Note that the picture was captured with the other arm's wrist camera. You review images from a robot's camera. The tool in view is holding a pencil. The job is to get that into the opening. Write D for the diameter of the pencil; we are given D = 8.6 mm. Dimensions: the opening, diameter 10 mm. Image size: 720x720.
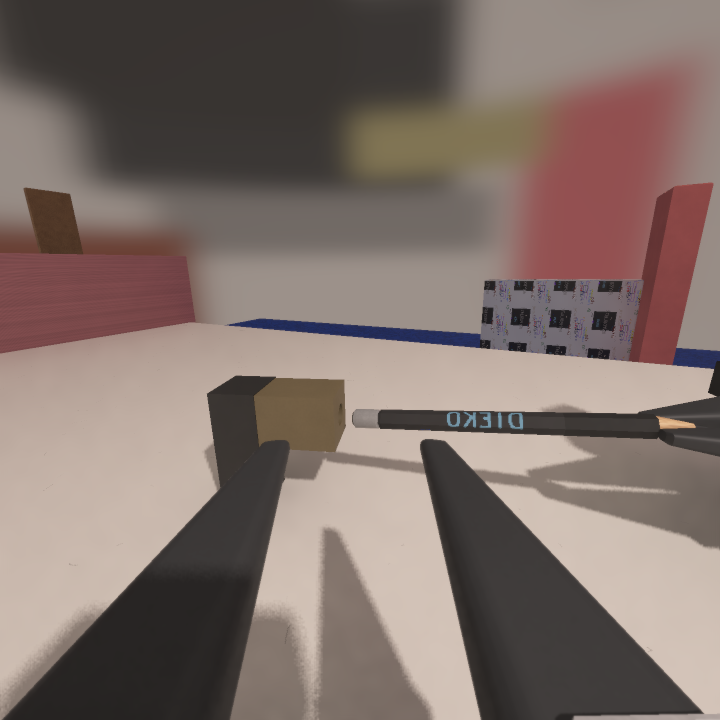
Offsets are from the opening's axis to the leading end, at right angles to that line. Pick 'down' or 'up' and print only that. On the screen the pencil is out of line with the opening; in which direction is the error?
down

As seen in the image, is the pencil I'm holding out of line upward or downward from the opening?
downward

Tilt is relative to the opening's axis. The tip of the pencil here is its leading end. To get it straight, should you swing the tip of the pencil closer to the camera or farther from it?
closer

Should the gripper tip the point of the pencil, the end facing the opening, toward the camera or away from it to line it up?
Toward the camera
